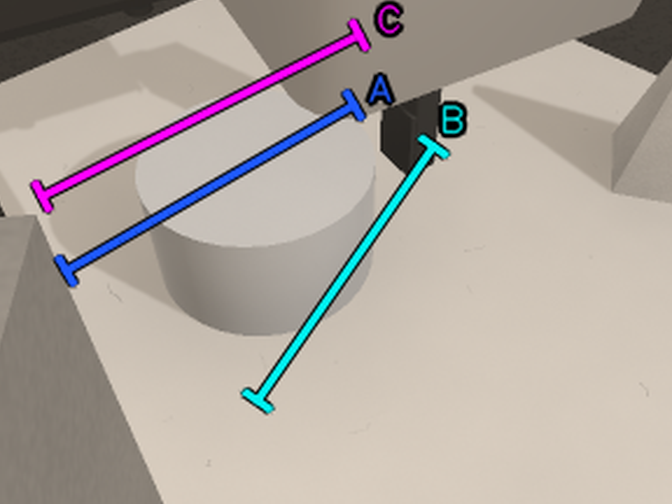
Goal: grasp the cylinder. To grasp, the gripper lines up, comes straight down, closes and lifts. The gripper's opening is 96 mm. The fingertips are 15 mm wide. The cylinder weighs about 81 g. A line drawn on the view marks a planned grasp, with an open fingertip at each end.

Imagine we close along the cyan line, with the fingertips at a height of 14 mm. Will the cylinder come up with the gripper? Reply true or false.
false
